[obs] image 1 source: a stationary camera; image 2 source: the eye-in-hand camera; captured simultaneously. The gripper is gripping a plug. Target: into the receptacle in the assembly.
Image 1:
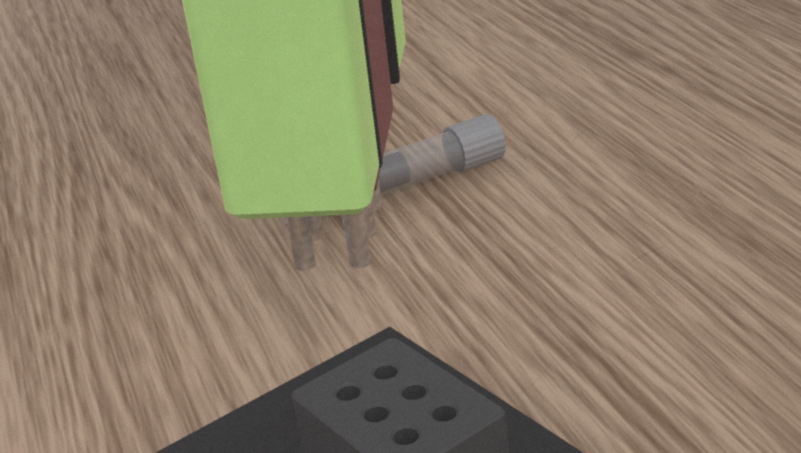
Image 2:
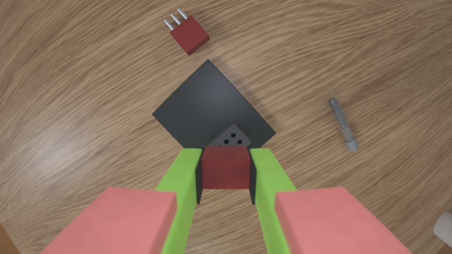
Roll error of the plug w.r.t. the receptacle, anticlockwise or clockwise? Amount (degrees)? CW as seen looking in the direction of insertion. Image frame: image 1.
clockwise, 43°
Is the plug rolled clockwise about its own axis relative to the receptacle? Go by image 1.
yes
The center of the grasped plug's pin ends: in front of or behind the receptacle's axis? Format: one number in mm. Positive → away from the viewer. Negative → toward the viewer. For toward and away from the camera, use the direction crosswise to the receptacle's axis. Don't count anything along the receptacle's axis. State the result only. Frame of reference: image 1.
-3
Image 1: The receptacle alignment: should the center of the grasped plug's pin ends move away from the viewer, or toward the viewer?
away
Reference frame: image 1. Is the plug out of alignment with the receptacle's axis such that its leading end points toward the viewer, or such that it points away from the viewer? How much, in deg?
away, 1°
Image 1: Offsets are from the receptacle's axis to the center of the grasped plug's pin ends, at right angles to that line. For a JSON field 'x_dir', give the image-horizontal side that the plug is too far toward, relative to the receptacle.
left
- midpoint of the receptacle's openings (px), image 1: (395, 401)
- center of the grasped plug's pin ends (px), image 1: (339, 234)
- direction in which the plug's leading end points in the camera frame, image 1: [0.10, 0.85, 0.51]
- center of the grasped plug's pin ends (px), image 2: (225, 152)
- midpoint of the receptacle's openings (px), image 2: (229, 145)
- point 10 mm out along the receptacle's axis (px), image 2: (230, 148)
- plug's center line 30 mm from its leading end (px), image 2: (225, 168)
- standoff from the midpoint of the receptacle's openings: 35 mm
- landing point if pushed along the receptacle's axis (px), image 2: (225, 140)
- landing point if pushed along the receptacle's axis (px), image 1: (369, 417)
